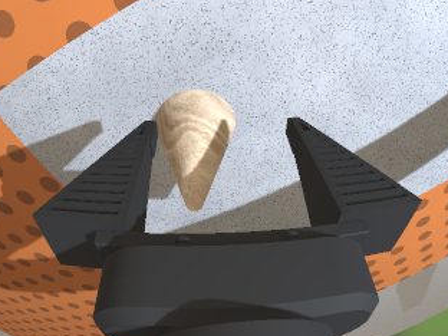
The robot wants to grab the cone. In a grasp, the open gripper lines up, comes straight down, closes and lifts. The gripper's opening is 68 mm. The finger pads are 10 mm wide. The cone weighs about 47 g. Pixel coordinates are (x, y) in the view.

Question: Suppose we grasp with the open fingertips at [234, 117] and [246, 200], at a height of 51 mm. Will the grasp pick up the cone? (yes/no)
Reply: no
